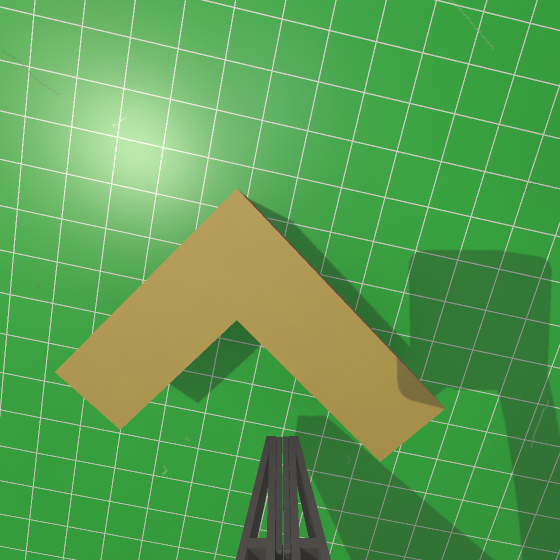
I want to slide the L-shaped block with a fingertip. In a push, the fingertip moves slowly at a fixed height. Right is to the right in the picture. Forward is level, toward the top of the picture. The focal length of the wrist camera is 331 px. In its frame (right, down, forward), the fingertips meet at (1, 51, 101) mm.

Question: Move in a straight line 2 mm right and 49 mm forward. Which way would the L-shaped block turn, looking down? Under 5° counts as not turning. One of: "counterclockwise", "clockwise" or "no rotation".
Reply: counterclockwise
